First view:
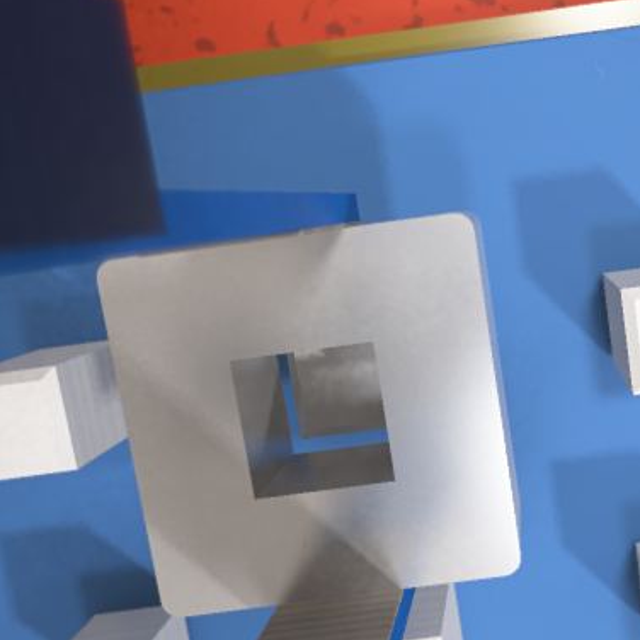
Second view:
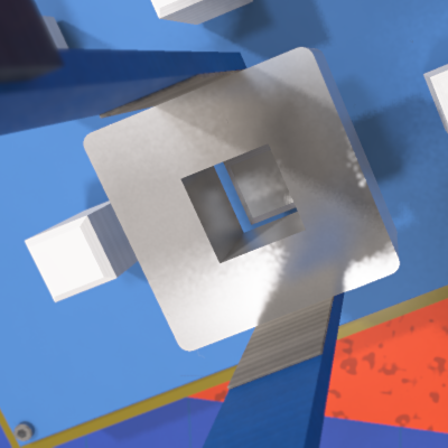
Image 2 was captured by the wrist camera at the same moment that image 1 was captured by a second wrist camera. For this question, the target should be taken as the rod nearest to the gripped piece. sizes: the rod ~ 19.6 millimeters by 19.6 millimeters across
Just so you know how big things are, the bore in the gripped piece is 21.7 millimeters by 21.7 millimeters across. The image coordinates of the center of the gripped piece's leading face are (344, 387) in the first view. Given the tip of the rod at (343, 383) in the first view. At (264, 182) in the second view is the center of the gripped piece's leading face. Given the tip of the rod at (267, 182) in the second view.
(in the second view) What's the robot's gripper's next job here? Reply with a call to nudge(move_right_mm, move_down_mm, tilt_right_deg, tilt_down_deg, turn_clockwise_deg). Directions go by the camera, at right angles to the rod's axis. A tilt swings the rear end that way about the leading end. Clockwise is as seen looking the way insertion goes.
nudge(0.5, 0.4, -1, 0, 0)

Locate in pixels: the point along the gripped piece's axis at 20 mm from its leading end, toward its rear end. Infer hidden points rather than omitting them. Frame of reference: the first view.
(315, 418)

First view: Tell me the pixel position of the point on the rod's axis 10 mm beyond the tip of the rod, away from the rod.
(331, 397)

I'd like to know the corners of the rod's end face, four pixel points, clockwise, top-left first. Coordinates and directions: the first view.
(293, 346), (379, 334), (393, 419), (307, 430)

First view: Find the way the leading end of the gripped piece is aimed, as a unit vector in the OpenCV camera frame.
[0.00, -0.12, 0.99]

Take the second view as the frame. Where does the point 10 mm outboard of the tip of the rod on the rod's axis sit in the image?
(258, 191)

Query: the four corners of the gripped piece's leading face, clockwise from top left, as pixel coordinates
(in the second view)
(125, 124), (320, 45), (399, 237), (212, 310)

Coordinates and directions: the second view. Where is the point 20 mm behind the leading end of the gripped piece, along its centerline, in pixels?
(245, 202)

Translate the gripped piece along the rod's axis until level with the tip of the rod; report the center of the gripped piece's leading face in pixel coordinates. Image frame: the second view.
(265, 180)

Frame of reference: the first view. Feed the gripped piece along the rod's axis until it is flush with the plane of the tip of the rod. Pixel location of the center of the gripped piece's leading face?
(345, 385)
